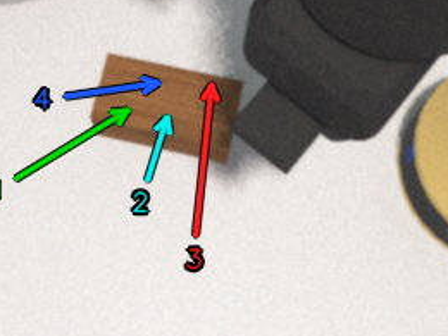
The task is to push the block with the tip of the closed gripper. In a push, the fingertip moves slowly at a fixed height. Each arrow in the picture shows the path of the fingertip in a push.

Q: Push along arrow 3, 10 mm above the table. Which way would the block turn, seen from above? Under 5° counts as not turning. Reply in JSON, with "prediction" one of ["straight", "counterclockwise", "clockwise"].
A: {"prediction": "counterclockwise"}
